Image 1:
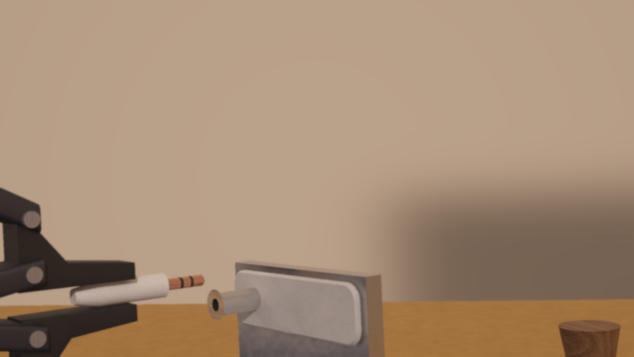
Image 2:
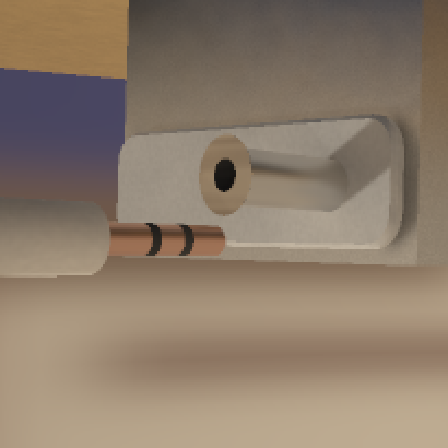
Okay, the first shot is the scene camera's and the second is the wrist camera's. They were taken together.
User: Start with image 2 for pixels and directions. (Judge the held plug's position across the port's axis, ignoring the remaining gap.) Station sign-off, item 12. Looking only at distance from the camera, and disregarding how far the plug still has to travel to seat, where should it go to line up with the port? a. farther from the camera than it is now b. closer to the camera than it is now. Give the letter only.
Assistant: a

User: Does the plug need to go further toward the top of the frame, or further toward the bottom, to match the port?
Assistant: Further toward the top

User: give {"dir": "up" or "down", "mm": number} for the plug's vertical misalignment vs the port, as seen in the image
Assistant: {"dir": "down", "mm": 7.9}
